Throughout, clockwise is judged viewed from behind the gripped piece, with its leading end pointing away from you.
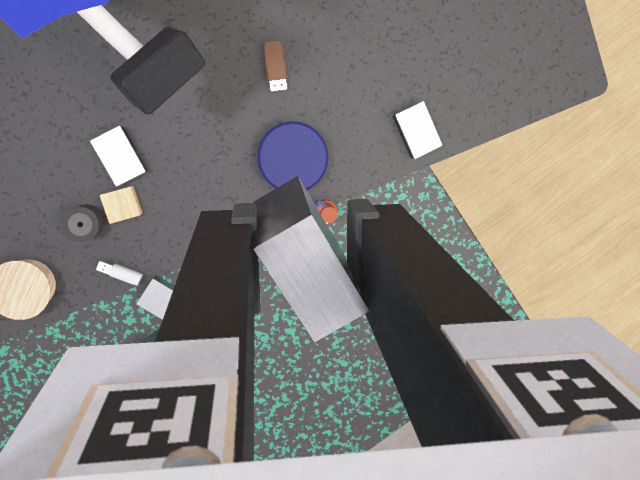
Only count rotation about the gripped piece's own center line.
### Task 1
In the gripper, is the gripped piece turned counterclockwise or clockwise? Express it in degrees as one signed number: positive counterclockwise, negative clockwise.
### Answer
+29
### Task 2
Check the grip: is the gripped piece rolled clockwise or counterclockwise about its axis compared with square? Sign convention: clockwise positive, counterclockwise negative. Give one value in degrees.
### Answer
-29
